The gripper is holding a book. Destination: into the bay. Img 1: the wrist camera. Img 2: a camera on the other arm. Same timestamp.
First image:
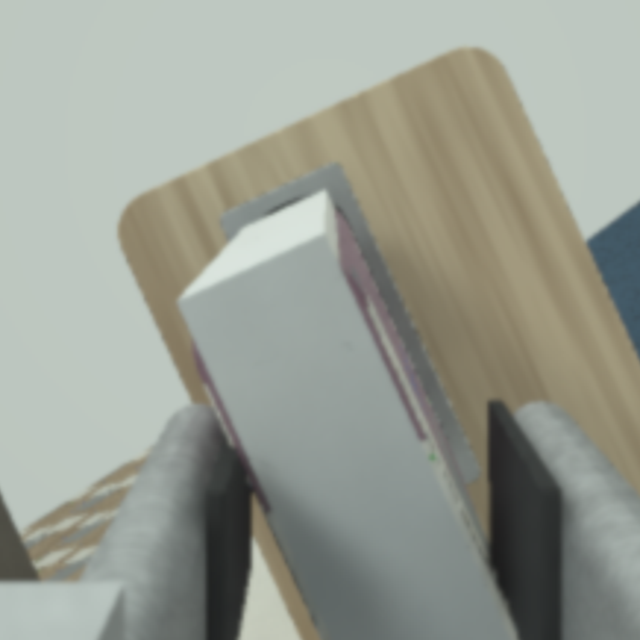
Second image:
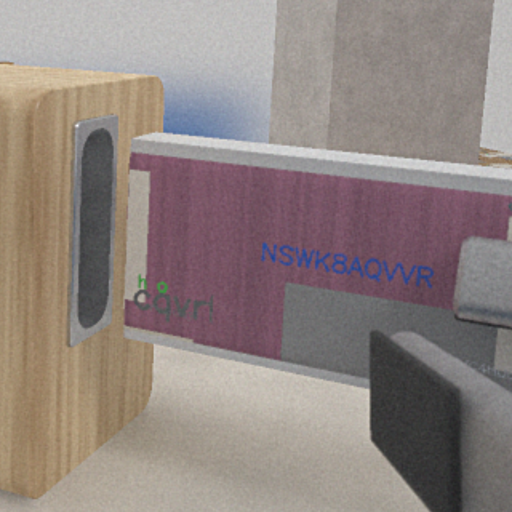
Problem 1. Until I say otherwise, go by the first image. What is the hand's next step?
It's lined up and straight, so slide it straight in.
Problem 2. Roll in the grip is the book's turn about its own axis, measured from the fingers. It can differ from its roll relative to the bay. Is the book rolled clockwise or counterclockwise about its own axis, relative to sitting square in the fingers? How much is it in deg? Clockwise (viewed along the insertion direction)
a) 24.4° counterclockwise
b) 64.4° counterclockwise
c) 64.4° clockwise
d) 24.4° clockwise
a
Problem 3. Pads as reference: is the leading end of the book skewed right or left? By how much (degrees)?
0.0°
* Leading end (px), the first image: (353, 358)
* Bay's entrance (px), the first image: (350, 347)
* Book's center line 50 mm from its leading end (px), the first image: (360, 413)
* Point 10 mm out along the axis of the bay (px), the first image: (351, 355)
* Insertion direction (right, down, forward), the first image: [0.00, 0.00, 1.00]
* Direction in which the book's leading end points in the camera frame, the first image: [0.00, 0.00, 1.00]
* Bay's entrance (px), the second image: (95, 229)
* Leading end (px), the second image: (140, 235)
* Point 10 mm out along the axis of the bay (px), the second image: (127, 234)
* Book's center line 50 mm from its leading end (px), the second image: (315, 263)
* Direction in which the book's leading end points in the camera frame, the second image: [-0.89, -0.11, 0.43]
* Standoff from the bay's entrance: 13.9 mm
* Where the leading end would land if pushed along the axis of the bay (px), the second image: (96, 229)
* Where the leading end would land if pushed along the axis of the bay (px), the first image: (352, 346)
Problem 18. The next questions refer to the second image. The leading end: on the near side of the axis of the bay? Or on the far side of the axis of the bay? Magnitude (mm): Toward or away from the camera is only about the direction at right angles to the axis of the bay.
Far side, 0.3 mm
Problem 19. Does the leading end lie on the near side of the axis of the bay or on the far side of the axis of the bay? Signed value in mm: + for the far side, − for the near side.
0.3
